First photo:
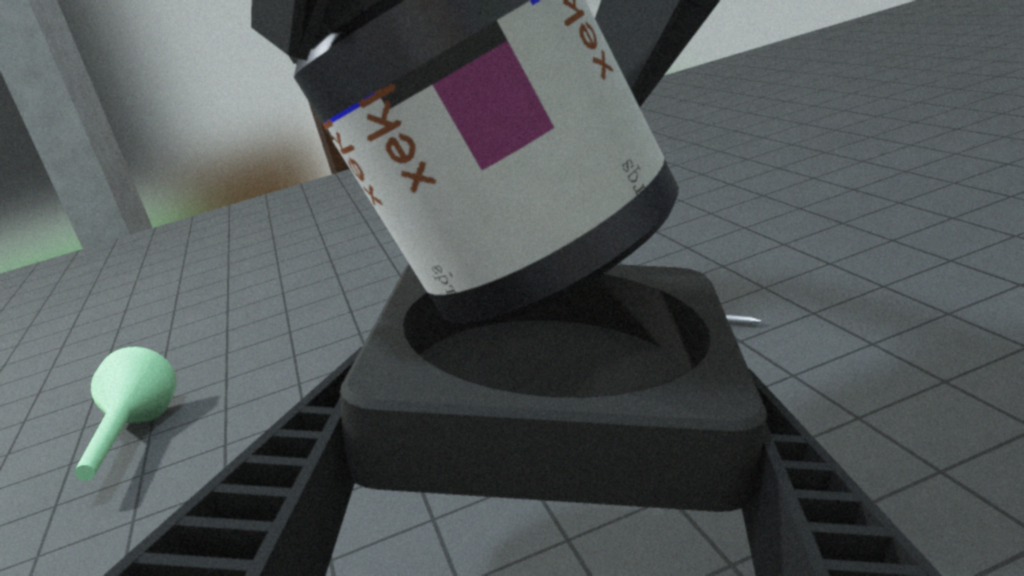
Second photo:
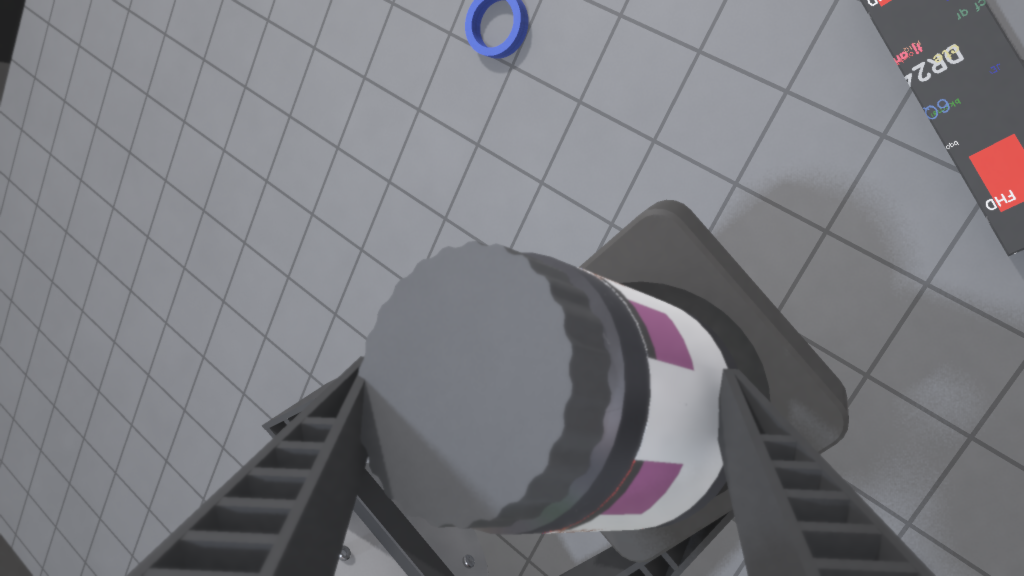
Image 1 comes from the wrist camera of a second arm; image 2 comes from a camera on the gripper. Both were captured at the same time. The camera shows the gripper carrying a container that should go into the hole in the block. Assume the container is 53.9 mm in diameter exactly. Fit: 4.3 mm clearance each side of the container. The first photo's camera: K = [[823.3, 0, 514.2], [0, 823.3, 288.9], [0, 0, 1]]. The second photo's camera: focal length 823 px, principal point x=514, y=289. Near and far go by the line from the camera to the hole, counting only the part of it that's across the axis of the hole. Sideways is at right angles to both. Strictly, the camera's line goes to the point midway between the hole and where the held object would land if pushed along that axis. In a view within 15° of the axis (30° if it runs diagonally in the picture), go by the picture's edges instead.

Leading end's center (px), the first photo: x=560, y=254
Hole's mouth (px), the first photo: x=555, y=322
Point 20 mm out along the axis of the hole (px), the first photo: x=560, y=229
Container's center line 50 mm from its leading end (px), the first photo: x=434, y=28
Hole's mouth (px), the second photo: x=644, y=398
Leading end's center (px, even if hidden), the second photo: x=643, y=413
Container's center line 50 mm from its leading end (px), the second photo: x=518, y=391
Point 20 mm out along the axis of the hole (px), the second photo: x=628, y=428
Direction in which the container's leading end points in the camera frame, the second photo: [0.61, 0.20, 0.76]
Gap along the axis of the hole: 1.37 cm
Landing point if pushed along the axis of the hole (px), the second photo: x=653, y=393
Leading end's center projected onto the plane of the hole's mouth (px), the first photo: x=557, y=316
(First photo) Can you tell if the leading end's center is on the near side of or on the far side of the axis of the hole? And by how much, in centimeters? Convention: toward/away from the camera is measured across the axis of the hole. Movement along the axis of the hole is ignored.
Far side, 0.29 cm
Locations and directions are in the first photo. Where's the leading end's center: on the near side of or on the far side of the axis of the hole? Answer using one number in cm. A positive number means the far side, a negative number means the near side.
0.29
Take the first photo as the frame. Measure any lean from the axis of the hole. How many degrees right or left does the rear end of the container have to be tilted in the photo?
31° right.
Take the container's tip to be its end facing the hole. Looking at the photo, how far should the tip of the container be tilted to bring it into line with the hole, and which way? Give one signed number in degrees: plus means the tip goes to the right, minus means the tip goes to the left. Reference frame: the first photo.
-31°
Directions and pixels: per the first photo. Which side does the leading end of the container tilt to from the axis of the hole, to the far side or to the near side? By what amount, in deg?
Near side, 1°
